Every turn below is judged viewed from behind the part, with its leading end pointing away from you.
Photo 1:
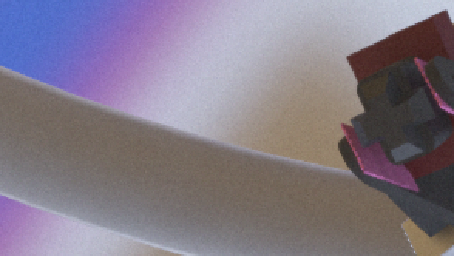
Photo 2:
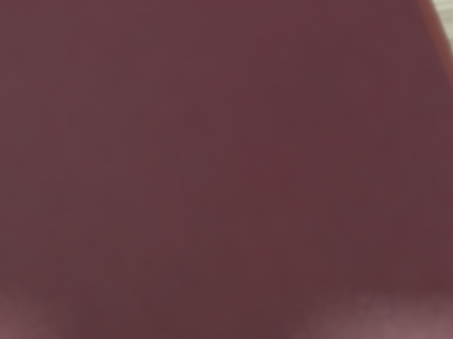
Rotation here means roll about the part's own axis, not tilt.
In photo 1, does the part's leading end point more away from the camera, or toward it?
Toward

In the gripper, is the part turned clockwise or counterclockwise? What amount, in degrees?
16 degrees counterclockwise
